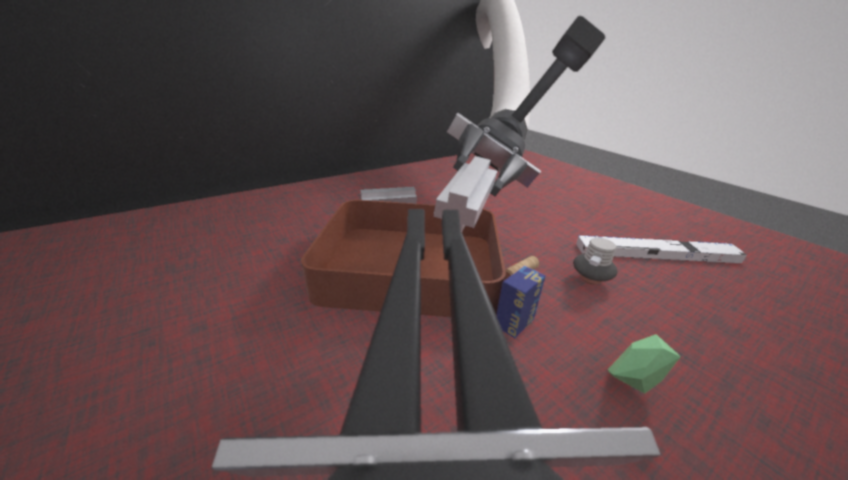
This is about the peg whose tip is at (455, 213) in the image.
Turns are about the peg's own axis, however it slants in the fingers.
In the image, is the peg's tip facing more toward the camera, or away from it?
Toward
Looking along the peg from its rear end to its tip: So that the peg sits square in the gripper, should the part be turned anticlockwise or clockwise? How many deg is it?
22° anticlockwise
